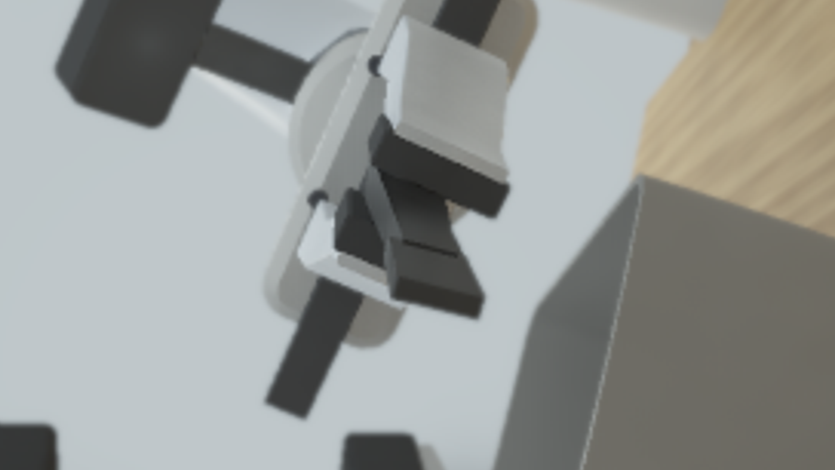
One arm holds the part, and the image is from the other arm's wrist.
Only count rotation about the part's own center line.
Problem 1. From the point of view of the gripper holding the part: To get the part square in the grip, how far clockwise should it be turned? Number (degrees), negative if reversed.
-10

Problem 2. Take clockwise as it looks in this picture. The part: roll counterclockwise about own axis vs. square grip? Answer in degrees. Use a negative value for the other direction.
10

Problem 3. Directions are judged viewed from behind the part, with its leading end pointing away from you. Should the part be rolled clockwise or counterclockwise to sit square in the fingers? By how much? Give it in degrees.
Counterclockwise, 10°
